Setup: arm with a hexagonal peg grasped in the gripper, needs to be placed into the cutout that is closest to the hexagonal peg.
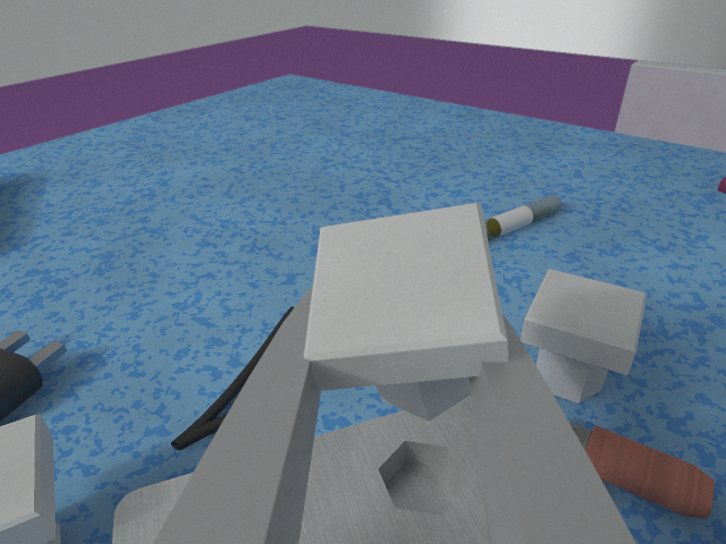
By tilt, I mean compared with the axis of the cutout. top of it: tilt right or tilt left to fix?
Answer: right

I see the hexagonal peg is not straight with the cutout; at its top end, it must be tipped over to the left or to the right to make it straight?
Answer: It must be tipped to the right.

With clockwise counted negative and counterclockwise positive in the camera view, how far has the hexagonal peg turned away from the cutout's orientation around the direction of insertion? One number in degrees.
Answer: -23°

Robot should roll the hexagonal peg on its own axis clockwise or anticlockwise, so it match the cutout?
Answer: anticlockwise

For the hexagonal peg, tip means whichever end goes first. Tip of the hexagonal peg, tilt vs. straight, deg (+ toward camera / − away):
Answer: -14°

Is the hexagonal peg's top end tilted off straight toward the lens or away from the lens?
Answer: Toward the lens, 14 degrees.

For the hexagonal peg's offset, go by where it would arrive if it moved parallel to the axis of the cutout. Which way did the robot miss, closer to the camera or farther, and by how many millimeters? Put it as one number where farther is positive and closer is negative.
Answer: +0.9 mm
